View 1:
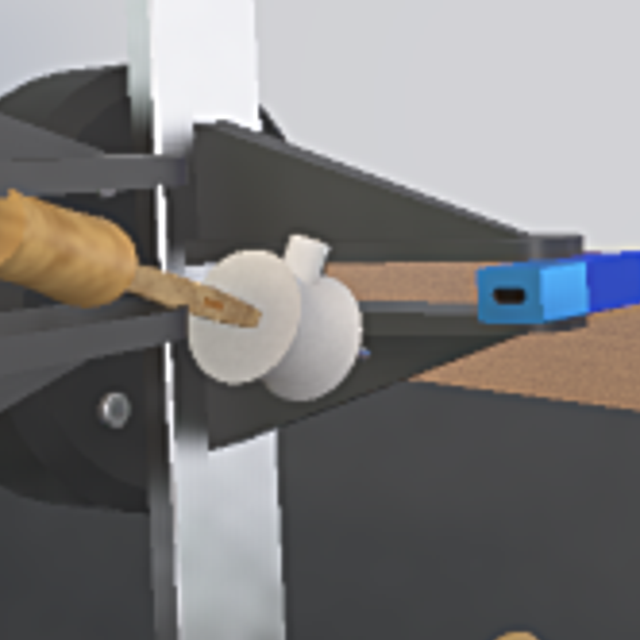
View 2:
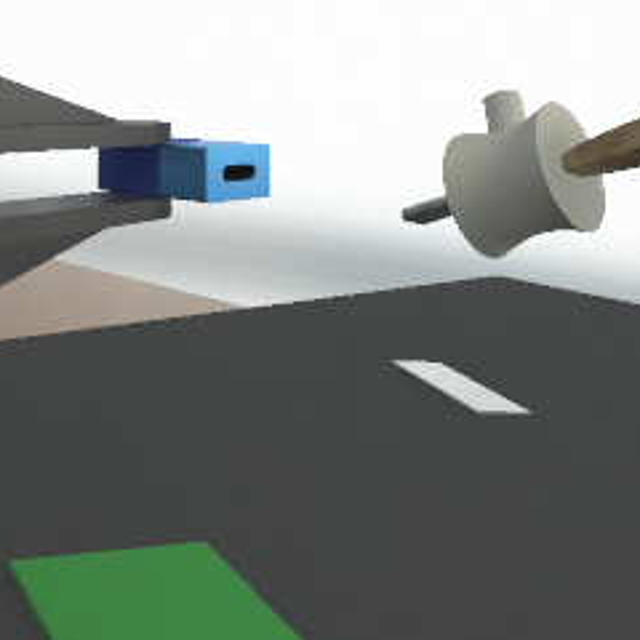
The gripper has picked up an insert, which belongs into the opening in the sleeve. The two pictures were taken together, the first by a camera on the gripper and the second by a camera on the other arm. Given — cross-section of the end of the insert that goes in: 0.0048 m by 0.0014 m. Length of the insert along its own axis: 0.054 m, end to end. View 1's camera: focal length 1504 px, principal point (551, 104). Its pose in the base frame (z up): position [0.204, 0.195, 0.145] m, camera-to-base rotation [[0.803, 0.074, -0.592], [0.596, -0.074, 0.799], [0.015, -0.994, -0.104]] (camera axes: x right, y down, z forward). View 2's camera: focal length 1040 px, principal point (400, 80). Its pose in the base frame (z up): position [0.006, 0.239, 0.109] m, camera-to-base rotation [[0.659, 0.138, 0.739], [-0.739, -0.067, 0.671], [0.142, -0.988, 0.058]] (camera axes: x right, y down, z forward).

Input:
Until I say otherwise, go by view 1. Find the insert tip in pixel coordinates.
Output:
(351, 352)
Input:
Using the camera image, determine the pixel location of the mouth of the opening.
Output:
(509, 295)
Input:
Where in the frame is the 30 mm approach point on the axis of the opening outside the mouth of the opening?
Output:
(339, 326)
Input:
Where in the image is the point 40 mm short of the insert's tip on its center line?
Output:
(96, 265)
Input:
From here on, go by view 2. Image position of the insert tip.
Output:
(413, 216)
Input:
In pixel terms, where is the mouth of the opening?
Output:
(239, 172)
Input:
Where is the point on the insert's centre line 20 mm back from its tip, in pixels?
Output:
(579, 163)
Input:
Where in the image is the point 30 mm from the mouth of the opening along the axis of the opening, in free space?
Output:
(421, 189)
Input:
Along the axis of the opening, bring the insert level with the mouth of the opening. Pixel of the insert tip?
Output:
(241, 196)
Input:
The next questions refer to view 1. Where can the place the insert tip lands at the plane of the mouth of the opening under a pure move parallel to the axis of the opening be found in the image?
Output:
(512, 320)
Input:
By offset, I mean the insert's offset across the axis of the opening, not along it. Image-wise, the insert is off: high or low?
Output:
Low
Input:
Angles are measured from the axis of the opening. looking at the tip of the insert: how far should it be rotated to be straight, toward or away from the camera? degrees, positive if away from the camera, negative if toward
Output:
-13°
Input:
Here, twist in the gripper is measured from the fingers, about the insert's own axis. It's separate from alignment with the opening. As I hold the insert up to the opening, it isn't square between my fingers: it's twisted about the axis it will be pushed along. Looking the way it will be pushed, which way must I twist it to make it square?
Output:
Counterclockwise
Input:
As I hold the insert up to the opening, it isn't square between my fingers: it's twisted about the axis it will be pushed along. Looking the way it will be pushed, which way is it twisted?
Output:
Clockwise
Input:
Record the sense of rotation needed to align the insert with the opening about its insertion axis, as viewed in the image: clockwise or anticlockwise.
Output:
anticlockwise
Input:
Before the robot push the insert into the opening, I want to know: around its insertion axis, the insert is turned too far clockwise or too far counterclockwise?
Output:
Too far clockwise
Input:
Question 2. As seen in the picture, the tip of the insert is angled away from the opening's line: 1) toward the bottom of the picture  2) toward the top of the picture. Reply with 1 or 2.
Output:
1
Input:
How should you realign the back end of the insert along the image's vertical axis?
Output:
Tilt it down
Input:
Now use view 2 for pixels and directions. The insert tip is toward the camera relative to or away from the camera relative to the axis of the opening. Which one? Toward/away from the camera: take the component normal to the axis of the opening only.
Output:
away
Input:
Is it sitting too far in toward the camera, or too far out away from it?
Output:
Too far out away from it
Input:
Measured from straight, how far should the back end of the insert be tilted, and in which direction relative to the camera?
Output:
6°, toward the camera
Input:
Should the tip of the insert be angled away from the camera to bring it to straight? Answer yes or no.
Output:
yes
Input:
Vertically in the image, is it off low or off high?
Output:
Low
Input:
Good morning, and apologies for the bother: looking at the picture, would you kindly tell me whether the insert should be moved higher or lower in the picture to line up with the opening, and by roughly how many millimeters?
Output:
Higher, by 3 mm
